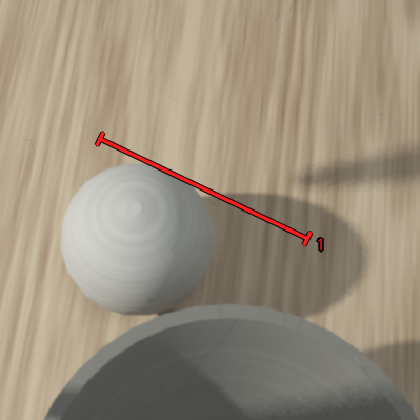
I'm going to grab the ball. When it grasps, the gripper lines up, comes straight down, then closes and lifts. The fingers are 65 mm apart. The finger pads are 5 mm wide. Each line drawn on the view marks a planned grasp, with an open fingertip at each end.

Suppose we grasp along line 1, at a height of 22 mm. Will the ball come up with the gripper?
No
